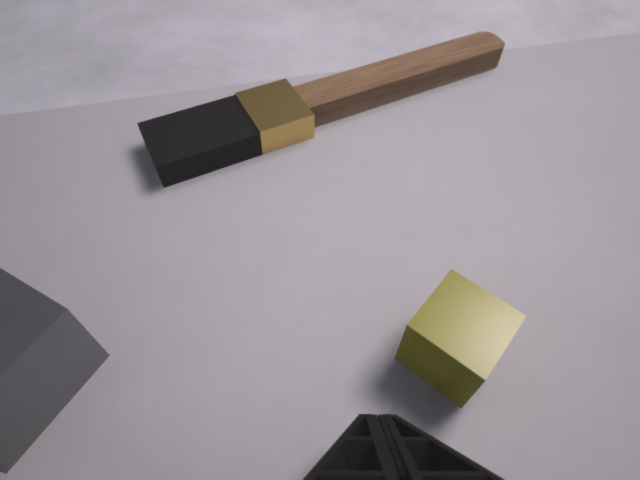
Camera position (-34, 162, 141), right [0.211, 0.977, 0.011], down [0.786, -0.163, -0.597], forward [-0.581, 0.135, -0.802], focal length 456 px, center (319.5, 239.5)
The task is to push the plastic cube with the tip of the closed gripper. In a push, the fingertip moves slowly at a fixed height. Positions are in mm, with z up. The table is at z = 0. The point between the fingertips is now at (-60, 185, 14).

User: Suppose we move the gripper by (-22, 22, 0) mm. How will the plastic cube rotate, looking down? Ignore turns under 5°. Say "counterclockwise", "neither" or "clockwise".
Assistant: clockwise

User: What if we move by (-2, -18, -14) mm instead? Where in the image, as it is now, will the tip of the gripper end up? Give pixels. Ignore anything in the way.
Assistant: (310, 454)

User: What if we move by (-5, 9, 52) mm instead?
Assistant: (449, 323)
